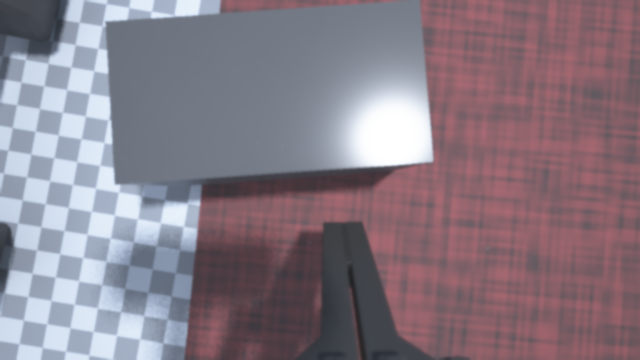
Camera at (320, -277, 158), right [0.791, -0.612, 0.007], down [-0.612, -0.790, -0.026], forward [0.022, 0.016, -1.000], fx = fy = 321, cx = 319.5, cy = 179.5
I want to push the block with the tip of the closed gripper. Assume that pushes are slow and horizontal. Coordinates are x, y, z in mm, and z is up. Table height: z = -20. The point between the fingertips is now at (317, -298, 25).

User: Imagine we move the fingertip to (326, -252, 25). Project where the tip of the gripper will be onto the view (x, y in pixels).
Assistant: (290, 131)

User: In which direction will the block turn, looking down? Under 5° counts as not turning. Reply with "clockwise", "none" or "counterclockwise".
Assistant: none

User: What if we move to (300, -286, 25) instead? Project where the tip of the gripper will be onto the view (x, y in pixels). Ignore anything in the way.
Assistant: (293, 235)

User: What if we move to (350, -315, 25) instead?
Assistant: (431, 218)

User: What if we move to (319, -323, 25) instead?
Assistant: (383, 279)

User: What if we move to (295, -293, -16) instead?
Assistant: (298, 240)
